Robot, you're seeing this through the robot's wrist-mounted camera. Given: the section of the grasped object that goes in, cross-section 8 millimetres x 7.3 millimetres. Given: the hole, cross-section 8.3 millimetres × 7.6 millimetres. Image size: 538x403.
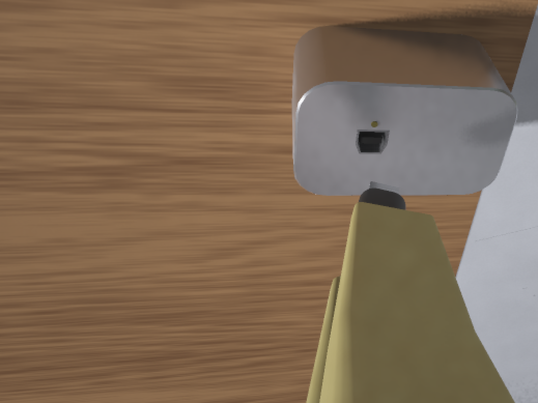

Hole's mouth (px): (371, 142)
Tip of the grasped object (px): (382, 196)
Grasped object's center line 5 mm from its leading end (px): (381, 202)
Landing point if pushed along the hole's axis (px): (372, 151)
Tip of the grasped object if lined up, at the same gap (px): (381, 186)
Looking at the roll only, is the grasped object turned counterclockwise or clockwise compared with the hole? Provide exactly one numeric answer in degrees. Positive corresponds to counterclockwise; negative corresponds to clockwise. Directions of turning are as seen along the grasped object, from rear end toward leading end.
-7
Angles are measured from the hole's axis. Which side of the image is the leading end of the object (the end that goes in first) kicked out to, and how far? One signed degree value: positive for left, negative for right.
-6°
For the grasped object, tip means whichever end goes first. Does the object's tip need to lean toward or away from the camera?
It needs to lean toward the camera.
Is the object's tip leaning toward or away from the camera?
It's leaning away from the camera.
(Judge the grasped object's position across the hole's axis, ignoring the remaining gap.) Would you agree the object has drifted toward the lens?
No
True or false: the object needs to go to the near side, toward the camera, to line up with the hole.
True
